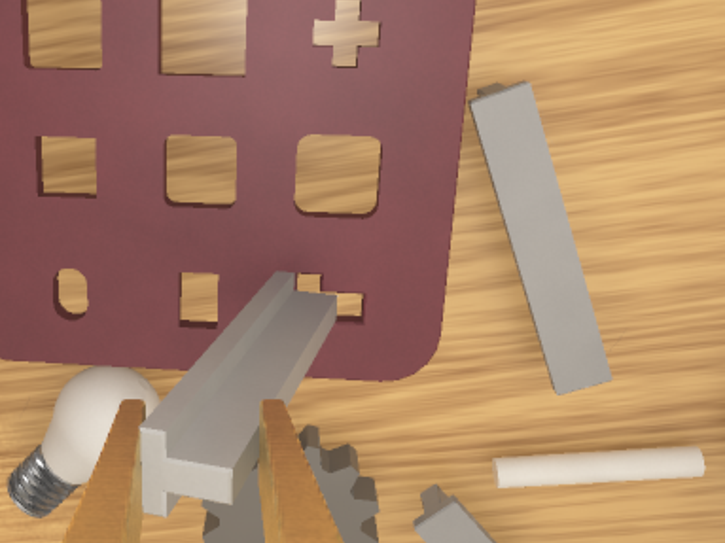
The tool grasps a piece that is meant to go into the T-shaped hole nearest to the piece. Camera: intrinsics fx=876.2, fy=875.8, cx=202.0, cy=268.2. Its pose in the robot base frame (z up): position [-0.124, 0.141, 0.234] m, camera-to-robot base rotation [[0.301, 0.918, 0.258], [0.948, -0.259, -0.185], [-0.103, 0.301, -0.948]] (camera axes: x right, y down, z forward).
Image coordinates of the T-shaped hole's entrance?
(329,307)
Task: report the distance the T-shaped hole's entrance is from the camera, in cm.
20.8 cm
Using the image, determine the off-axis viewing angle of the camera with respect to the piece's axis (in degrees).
22°
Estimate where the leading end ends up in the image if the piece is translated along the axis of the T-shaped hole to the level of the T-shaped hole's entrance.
(306,298)
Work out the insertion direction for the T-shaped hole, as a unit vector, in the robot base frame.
[0.00, 0.00, -1.00]
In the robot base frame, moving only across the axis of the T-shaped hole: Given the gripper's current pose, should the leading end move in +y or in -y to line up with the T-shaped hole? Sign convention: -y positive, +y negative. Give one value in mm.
-4.7
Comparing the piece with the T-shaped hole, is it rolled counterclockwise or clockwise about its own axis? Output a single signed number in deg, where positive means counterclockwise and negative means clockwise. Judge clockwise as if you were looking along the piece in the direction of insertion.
1
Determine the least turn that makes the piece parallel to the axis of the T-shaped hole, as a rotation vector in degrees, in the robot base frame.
[-12, 4, 0]
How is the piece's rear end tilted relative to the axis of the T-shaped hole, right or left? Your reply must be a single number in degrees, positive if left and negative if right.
13
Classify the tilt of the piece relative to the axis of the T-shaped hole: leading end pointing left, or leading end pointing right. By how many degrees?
Right, 13°
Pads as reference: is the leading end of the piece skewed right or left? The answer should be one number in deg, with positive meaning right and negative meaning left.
19
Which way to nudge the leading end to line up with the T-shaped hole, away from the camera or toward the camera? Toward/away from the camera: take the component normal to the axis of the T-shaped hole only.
Away
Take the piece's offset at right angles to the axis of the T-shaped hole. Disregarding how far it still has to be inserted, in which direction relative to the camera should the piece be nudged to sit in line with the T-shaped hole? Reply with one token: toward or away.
away
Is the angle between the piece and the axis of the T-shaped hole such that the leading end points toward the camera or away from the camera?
Away
